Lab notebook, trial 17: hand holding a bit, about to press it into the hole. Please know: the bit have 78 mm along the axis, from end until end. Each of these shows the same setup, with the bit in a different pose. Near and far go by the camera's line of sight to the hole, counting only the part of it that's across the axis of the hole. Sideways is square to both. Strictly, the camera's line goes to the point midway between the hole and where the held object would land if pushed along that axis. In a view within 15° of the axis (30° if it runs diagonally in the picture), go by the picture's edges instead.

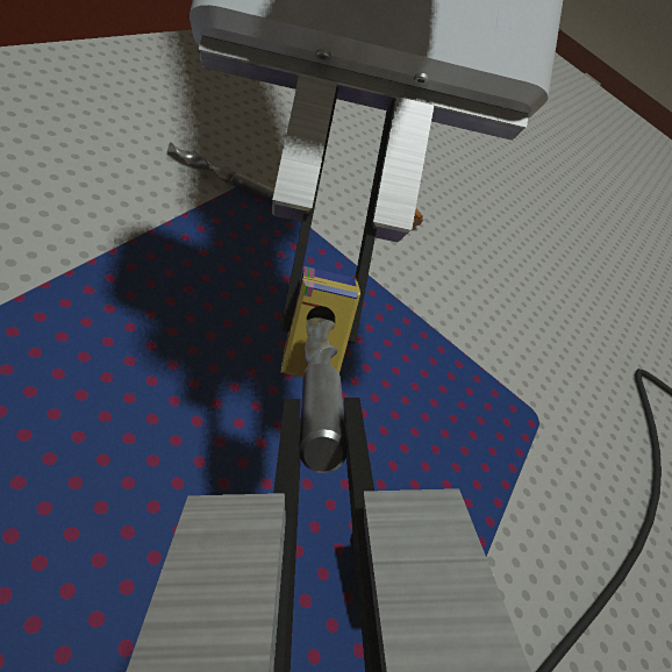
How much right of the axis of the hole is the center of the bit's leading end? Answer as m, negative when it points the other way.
-0.0001
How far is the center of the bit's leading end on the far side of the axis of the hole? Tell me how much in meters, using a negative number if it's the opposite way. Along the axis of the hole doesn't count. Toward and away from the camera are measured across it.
0.0000

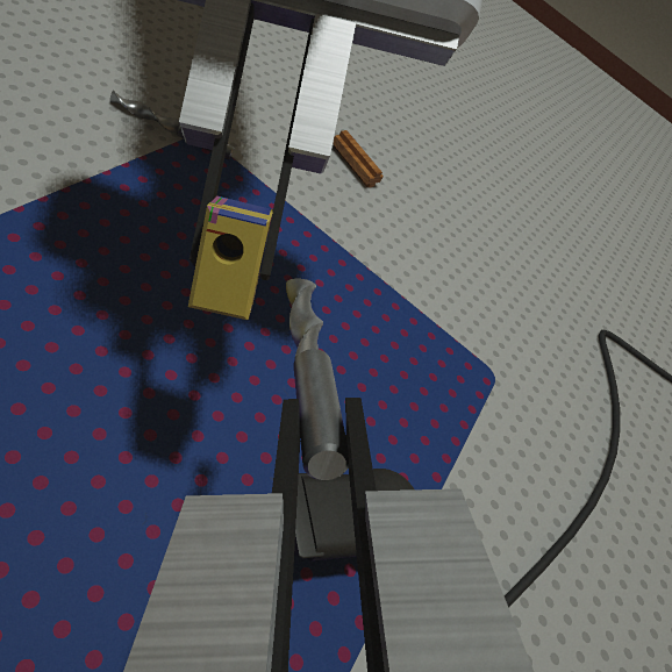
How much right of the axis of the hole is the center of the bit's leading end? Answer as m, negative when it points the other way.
0.0211
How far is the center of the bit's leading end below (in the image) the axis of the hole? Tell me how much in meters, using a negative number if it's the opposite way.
0.0109

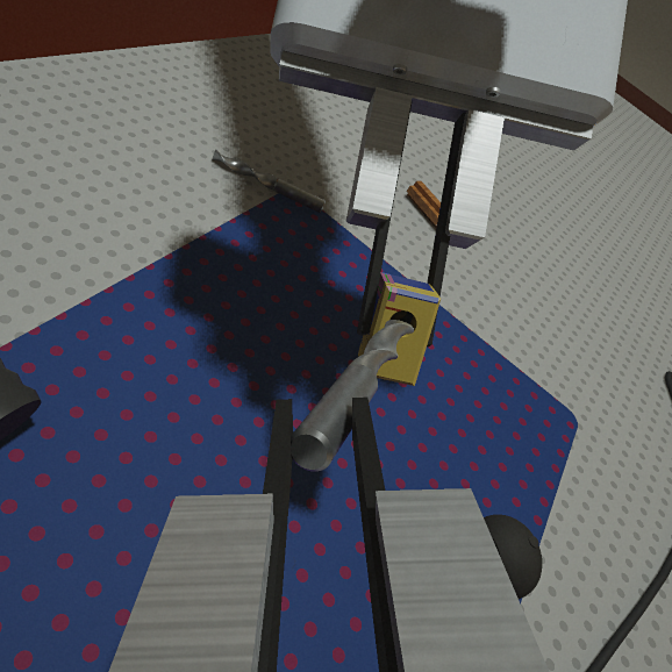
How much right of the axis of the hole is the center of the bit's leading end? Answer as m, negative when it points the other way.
-0.0012
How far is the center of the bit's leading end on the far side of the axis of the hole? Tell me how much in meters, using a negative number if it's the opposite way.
-0.0049

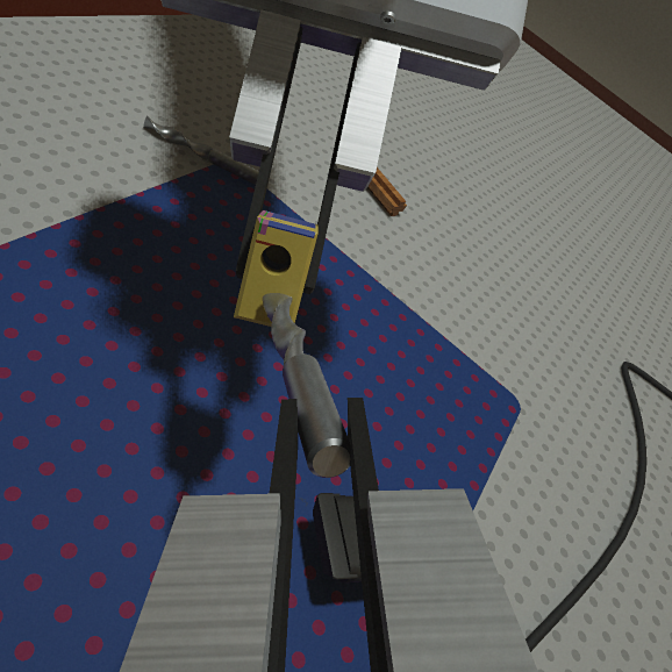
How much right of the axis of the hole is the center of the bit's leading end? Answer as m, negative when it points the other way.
0.0002
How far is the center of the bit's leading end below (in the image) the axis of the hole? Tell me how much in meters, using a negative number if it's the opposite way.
0.0115
